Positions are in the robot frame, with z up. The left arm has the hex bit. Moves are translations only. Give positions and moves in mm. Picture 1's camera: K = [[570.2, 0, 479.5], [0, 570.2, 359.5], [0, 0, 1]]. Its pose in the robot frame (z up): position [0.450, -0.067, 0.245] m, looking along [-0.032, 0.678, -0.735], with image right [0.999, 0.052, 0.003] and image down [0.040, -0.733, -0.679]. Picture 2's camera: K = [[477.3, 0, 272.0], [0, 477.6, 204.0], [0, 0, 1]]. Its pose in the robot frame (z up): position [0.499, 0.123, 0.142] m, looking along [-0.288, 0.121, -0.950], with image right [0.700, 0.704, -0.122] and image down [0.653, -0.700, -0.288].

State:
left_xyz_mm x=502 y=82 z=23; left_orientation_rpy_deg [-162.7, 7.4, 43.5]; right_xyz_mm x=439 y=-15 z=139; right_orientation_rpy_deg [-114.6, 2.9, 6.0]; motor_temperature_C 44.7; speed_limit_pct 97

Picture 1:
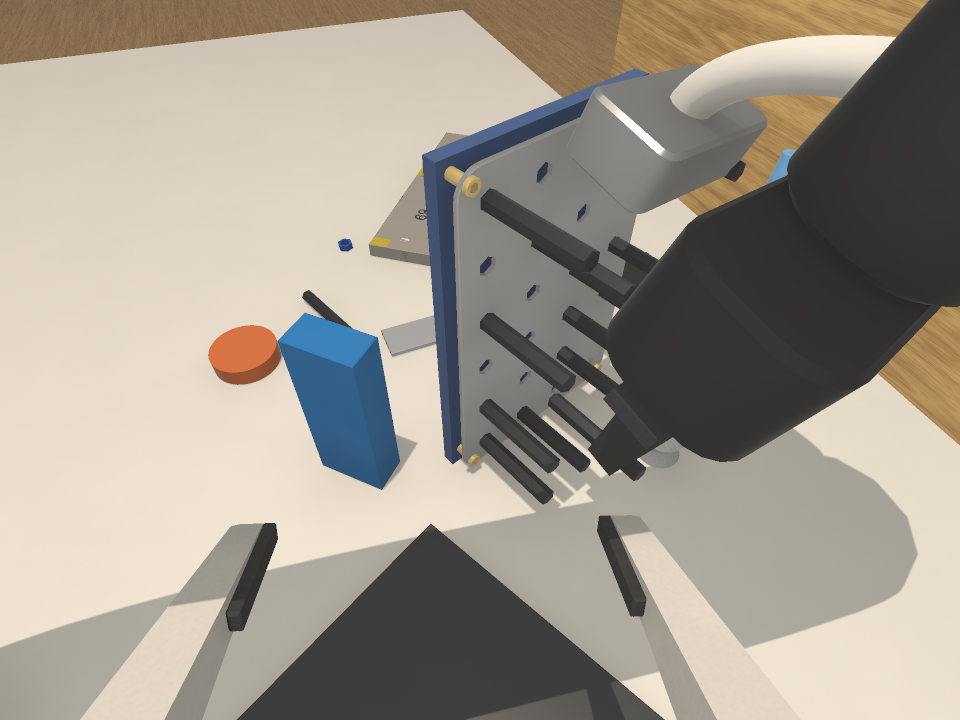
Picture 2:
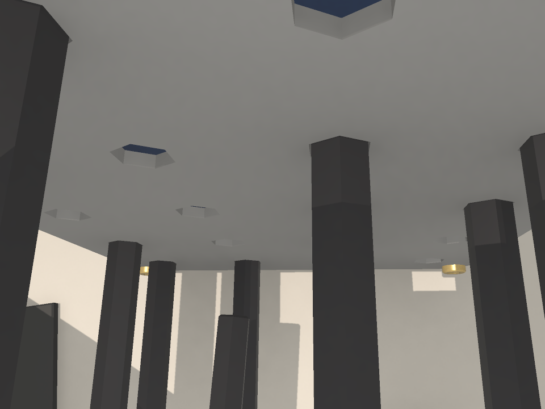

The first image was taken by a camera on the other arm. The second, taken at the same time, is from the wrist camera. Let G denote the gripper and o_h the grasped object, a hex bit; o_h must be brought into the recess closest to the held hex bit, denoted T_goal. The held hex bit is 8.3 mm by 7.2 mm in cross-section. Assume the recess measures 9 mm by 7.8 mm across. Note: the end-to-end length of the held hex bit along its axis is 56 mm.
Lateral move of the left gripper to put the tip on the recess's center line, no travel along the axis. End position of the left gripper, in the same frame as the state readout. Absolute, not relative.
x=501 y=81 z=25
